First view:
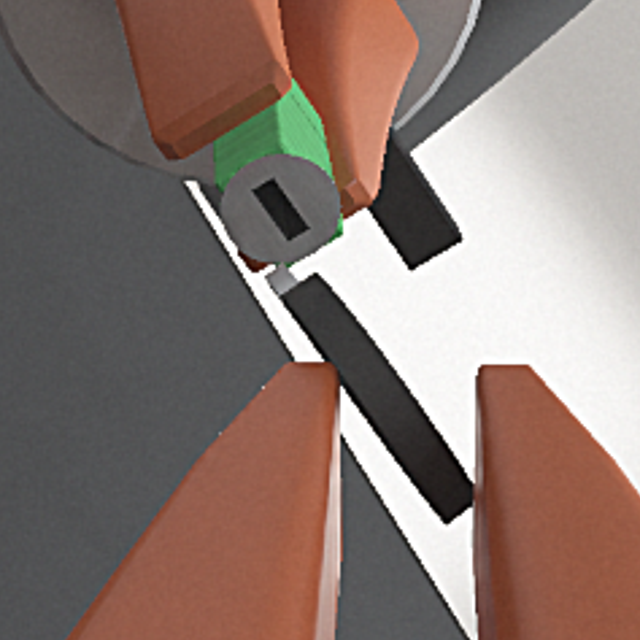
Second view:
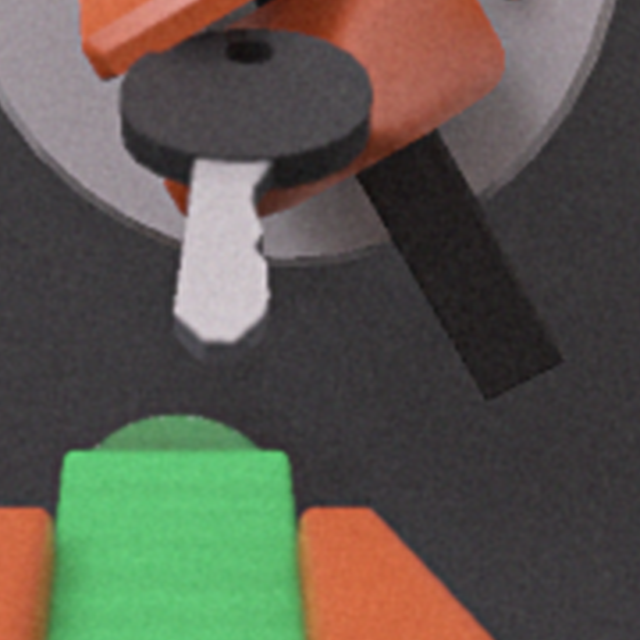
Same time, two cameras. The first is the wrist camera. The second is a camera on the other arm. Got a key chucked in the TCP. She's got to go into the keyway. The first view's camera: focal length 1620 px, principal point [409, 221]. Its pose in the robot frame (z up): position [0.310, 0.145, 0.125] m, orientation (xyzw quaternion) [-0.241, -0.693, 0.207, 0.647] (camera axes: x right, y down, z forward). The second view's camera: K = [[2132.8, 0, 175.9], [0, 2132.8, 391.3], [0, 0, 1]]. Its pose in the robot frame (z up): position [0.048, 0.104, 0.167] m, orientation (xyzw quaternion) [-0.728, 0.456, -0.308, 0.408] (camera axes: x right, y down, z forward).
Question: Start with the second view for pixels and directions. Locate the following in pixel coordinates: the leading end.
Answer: [218, 352]

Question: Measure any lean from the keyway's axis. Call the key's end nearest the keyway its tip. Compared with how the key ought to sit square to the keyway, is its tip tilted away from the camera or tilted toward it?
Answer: Away from the camera

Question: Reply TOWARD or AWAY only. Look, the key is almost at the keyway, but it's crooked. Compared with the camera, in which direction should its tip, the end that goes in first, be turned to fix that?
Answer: TOWARD

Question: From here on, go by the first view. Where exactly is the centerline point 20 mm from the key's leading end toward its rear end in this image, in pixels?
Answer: [338, 350]

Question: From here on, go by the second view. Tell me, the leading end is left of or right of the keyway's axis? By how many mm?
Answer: 3 mm right

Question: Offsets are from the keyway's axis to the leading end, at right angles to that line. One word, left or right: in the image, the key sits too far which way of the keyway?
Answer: right

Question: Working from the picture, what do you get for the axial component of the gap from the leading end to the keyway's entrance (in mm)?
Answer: 22

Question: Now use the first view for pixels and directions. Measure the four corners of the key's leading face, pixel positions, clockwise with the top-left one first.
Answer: [267, 283], [286, 270], [297, 287], [279, 300]

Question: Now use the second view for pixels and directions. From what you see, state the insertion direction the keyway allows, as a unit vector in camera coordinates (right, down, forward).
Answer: [0.00, 0.41, -0.91]

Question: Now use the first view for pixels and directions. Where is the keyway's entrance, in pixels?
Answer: [280, 209]

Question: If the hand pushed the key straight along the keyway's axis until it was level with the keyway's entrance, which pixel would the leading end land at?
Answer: [270, 185]

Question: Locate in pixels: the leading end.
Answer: [282, 285]

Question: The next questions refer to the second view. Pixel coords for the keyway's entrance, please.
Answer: [176, 514]

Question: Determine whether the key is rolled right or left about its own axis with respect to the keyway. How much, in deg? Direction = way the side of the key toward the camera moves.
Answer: 0.9 deg left

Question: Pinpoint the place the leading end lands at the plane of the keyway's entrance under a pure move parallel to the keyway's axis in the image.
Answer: [225, 505]

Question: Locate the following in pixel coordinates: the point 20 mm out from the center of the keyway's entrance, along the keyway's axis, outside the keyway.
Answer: [176, 374]

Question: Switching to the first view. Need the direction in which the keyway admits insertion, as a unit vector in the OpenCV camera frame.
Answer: [-0.13, -0.42, 0.90]

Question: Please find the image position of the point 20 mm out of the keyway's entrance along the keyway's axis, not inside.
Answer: [292, 299]

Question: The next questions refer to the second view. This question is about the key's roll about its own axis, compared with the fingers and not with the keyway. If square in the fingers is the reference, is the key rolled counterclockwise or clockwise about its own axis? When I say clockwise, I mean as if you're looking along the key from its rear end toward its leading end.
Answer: Counterclockwise

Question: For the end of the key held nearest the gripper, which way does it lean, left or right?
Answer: right

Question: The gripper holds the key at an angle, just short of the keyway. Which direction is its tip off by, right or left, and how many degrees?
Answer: Left, 5.1 degrees

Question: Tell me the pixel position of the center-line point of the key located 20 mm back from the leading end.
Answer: [236, 188]

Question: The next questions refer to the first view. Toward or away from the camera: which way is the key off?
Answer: Toward the camera

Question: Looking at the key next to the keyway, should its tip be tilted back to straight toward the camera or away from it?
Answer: Its tip should be tilted back toward the camera.

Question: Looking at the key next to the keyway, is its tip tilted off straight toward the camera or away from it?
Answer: Its tip is tilted off away from the camera.
